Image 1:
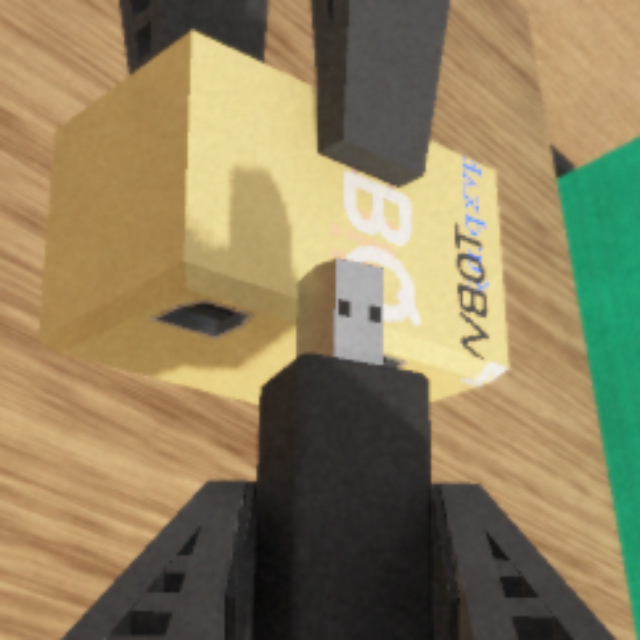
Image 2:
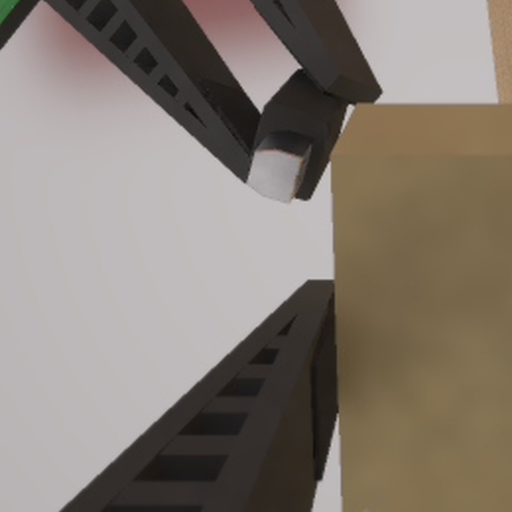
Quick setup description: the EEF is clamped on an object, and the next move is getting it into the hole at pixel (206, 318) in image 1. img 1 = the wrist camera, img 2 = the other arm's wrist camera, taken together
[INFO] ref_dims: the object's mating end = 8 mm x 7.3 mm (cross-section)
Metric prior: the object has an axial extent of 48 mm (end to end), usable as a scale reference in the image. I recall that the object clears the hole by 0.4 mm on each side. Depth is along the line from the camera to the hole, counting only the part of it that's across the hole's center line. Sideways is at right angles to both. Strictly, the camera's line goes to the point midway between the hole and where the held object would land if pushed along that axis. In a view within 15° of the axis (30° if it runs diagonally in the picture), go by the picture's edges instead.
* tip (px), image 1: (345, 274)
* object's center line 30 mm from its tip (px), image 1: (342, 551)
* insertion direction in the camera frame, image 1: [-0.01, -0.92, 0.39]
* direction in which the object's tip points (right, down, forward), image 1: [0.01, -0.92, 0.40]
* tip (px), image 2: (273, 174)
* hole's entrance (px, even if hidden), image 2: (409, 158)
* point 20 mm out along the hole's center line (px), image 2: (415, 128)
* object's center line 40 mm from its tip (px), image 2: (313, 113)
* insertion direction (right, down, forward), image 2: [0.00, 0.23, -0.97]
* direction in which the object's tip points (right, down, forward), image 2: [-0.01, 0.26, -0.97]
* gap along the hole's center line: 1 mm
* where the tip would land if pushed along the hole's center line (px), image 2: (272, 175)
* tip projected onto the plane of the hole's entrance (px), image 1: (345, 268)
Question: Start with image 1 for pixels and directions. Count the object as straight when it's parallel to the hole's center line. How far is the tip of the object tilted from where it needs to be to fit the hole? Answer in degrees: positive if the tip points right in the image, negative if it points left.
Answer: +2°
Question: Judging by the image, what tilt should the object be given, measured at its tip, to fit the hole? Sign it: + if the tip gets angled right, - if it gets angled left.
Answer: -2°
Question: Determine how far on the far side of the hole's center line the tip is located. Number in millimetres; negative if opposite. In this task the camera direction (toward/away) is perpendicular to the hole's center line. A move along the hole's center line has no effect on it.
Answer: -15
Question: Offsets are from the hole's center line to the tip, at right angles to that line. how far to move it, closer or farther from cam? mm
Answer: farther, 15 mm
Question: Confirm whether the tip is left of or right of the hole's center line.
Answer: right
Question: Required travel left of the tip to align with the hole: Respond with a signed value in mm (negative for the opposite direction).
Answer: 16
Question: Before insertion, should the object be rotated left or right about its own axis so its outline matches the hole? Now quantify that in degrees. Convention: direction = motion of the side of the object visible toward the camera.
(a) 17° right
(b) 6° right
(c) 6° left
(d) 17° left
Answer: a
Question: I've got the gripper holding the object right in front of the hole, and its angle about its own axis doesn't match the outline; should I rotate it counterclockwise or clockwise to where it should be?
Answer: Rotate it 17° clockwise.
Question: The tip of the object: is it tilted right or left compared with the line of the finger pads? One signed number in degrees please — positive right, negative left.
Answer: 0
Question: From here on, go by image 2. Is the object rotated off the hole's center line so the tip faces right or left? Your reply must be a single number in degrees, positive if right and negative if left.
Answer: 0
